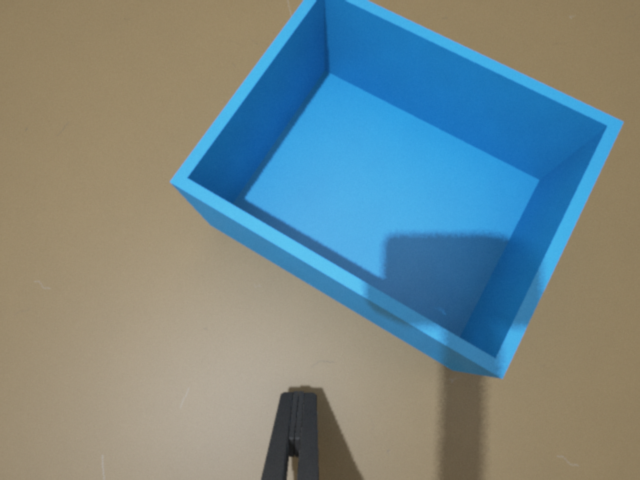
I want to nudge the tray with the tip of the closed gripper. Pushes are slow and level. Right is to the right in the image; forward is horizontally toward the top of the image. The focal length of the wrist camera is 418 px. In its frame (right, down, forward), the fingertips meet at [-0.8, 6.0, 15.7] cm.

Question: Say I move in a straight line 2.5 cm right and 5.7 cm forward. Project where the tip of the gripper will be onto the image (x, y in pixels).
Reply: [361, 251]

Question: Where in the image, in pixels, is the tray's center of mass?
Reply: [386, 186]

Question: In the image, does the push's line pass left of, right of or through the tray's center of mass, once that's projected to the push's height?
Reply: Through it

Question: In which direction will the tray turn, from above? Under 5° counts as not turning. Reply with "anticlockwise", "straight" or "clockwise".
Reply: straight
